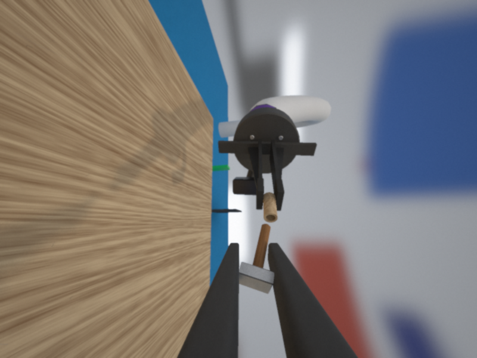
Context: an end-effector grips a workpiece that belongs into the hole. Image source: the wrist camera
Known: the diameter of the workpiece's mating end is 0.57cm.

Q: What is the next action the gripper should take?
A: Swing the workpiece's back end 12° right and 4° toward the camera, pivoting on its tip. Shift the workpiece 3 mm right and 5 mm away from the camera. Then push it straight in.

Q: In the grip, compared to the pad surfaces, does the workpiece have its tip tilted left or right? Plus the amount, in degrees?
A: 17° right
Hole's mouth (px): (270, 218)
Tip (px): (266, 225)
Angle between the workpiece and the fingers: 29°
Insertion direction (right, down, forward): [0.10, -0.59, 0.80]
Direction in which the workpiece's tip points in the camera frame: [0.30, -0.64, 0.71]

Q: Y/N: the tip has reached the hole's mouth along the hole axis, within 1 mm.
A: No
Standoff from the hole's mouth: 11 mm
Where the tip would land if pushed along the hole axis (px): (265, 212)
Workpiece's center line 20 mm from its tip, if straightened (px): (267, 255)
